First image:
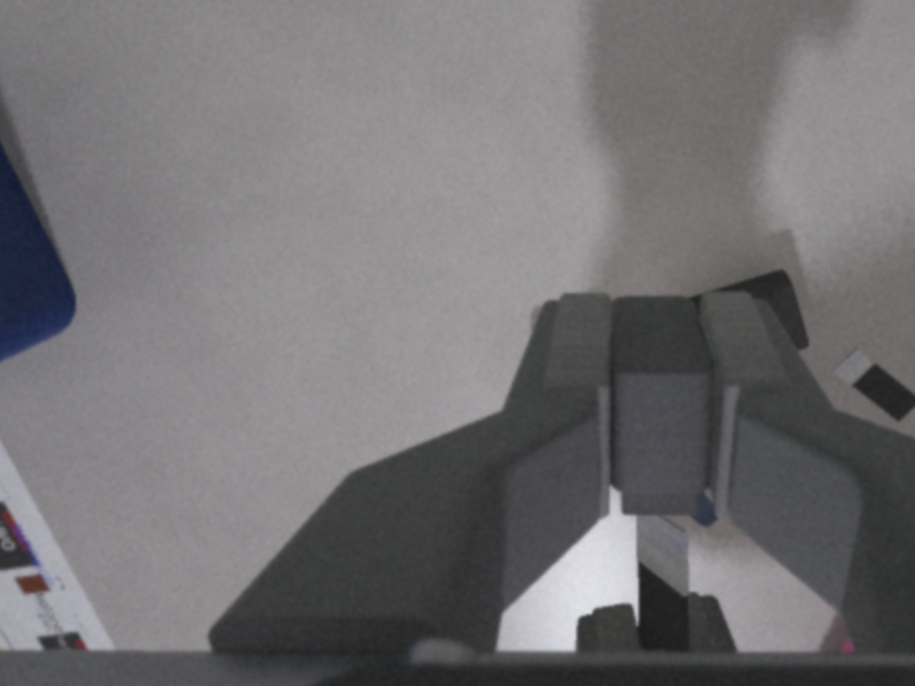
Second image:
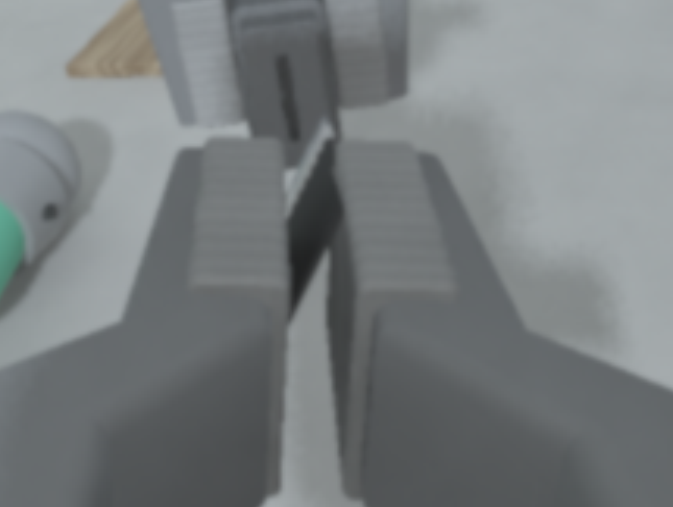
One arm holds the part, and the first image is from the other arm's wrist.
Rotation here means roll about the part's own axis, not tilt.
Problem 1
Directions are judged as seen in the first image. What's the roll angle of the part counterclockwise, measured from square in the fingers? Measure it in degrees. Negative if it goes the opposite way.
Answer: +24
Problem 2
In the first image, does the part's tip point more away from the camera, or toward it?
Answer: Toward
